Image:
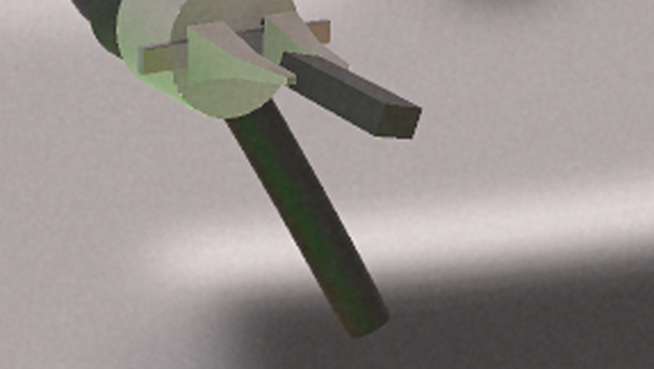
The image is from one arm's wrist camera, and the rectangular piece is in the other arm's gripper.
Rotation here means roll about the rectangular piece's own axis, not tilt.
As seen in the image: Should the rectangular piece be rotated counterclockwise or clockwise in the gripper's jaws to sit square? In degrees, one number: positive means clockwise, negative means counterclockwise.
-15
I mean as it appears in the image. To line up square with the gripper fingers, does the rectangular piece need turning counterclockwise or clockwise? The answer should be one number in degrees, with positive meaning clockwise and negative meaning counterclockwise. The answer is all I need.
-15
